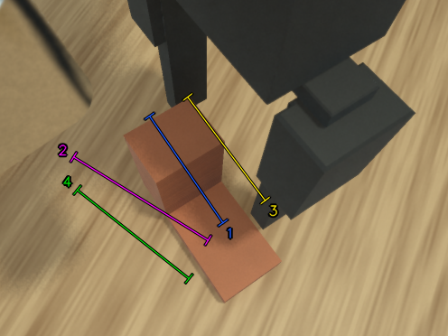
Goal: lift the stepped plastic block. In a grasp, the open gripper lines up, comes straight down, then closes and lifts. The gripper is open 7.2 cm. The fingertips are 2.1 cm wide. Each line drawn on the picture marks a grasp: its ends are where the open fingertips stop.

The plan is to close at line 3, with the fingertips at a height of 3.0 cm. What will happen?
It's held firmly, and lifts cleanly.
